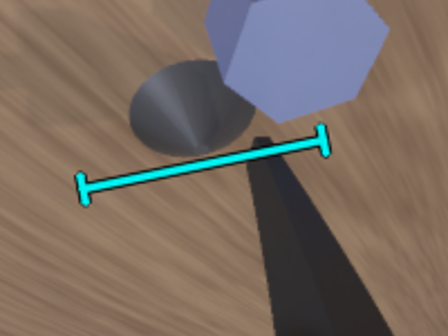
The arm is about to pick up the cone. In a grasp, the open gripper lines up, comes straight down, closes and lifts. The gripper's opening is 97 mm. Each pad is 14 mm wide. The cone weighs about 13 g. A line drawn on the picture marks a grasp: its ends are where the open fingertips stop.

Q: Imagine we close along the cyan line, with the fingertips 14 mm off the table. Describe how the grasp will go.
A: The fingers miss it, and close on air.
